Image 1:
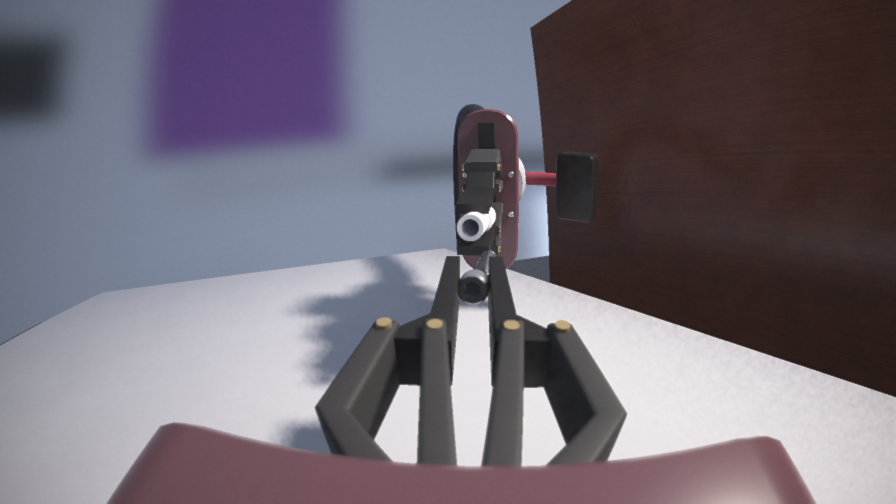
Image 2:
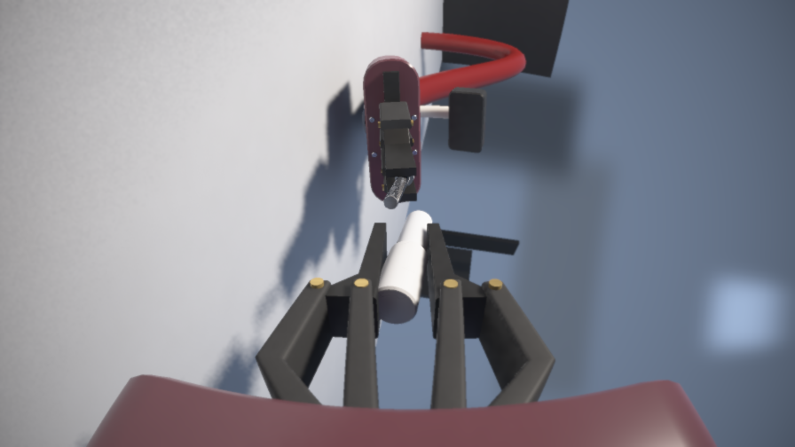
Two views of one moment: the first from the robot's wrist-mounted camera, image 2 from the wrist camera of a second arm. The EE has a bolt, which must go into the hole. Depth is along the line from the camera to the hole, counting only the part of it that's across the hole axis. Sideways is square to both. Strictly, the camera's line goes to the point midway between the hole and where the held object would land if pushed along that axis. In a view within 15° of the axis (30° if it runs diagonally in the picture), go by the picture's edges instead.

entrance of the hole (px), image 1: [470, 227]
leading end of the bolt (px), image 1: [489, 257]
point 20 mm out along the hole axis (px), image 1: [464, 232]
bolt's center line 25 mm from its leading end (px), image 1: [483, 269]
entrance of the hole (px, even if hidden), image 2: [418, 223]
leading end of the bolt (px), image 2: [390, 202]
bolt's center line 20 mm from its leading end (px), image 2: [396, 191]
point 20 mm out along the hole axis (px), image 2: [423, 208]
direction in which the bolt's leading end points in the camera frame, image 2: [-0.16, 0.39, -0.91]
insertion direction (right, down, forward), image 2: [-0.18, 0.41, -0.89]
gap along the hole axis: 1.0 mm
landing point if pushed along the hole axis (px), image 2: [390, 203]
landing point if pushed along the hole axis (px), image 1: [489, 257]
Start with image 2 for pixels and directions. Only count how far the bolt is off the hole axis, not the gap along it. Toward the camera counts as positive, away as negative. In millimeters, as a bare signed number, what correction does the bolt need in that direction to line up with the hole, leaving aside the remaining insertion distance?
-3.9
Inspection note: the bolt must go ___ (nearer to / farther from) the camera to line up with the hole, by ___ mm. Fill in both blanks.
Farther from, 3.9 mm
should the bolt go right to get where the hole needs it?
yes
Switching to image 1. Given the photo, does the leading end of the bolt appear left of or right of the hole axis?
right
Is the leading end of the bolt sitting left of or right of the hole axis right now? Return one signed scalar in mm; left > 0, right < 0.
-10.2
